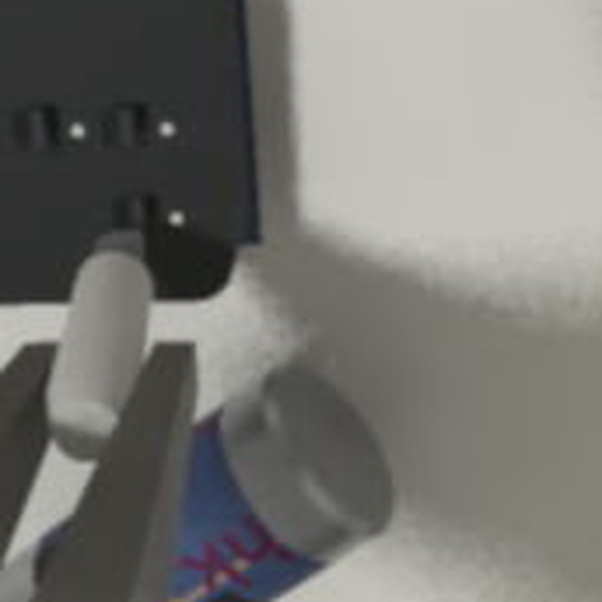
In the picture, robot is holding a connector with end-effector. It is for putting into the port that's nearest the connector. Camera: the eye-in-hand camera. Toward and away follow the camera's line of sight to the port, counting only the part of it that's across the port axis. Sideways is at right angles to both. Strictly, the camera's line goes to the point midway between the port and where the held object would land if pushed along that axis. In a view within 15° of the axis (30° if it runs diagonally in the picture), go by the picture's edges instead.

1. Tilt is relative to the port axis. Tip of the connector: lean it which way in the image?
Right
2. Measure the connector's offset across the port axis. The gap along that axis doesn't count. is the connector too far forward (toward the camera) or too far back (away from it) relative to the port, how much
too far back, 3 mm
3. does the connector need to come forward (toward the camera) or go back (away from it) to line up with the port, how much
forward, 3 mm
